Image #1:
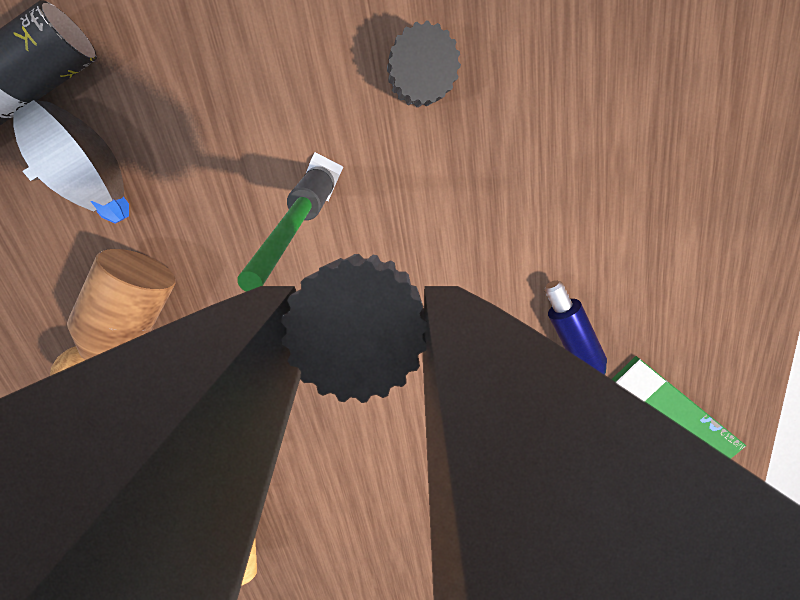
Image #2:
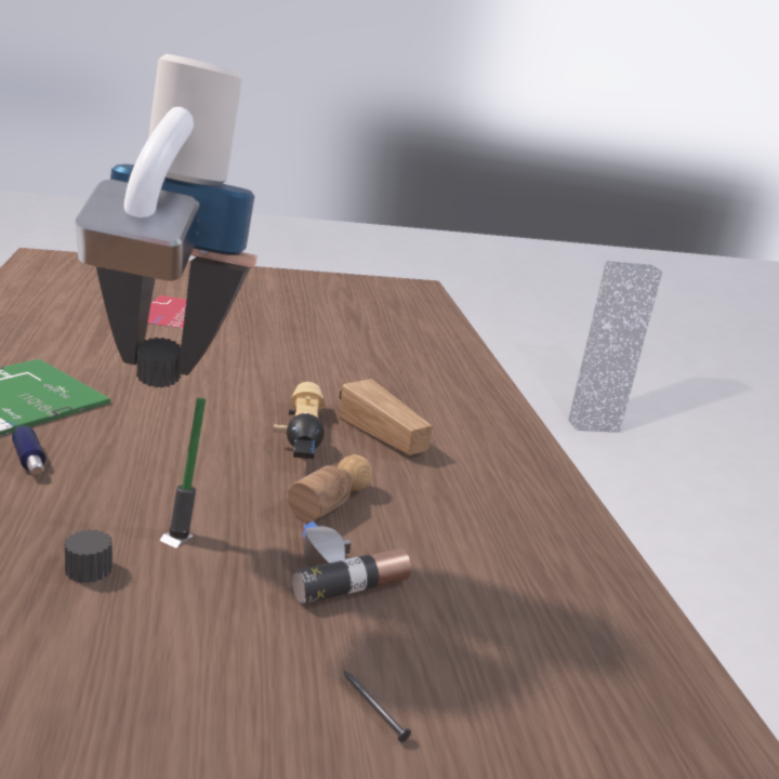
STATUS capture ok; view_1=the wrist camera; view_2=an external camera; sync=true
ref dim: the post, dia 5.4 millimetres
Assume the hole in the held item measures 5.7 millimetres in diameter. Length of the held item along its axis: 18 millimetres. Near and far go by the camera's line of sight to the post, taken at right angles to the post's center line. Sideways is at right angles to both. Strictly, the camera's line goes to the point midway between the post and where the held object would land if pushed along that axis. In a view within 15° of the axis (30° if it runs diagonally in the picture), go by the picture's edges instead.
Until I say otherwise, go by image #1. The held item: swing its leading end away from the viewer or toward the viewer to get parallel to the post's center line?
Toward
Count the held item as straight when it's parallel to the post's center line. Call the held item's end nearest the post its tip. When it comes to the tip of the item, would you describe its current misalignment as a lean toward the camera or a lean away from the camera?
Away
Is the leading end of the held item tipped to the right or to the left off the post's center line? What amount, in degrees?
8° right
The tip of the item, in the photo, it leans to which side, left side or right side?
right
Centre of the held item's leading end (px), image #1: (364, 312)
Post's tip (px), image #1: (249, 282)
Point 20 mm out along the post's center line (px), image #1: (212, 336)
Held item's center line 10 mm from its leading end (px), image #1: (359, 323)
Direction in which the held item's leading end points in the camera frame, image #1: [-0.02, -0.17, 0.99]
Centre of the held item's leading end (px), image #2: (158, 375)
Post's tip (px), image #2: (201, 399)
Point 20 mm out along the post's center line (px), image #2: (206, 365)
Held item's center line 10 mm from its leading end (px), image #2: (159, 360)
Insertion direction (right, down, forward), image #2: [-0.21, 0.95, 0.23]
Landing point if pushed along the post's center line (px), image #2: (156, 389)
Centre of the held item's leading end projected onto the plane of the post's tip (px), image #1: (367, 292)
